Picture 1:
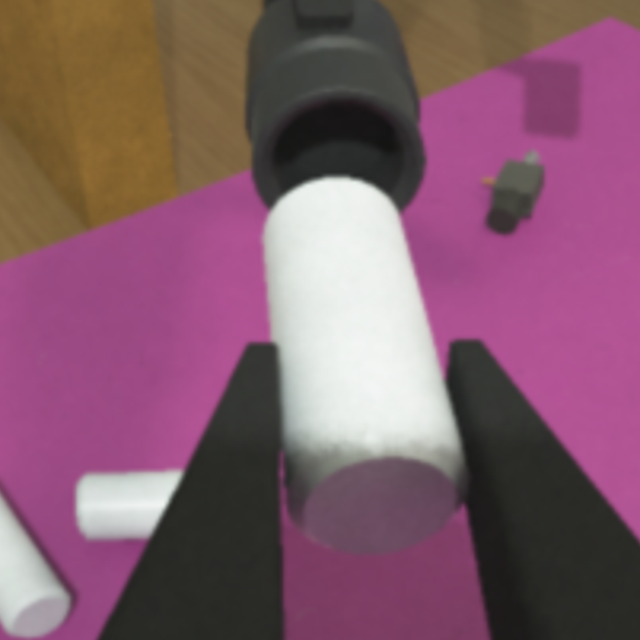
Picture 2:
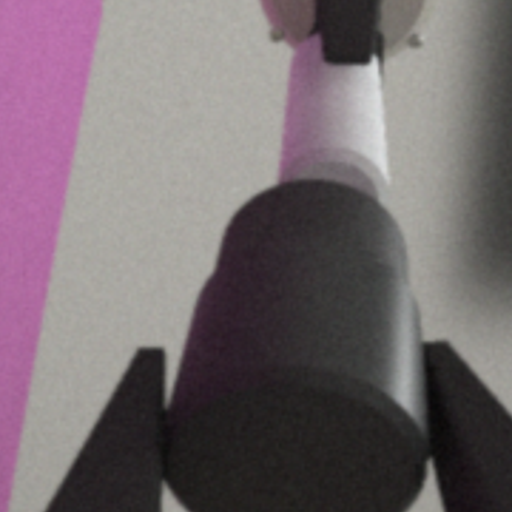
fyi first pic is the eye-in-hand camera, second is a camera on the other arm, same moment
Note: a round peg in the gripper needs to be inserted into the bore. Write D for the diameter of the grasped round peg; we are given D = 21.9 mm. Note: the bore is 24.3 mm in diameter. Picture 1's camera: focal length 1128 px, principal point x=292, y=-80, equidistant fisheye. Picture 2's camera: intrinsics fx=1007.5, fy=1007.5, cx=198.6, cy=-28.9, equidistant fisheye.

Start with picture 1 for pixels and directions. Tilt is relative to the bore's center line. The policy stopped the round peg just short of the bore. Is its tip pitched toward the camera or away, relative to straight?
Its tip is pitched toward the camera.
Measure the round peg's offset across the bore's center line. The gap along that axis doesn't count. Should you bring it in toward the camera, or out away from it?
Out away from it
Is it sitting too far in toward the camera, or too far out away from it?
Too far in toward the camera
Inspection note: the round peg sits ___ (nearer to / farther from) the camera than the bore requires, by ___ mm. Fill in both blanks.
Nearer to, 3 mm
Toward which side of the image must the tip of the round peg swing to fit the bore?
Right
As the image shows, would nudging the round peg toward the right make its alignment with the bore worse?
No
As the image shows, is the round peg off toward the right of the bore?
No
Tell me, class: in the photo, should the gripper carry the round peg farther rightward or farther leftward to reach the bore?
It should carry it farther rightward.
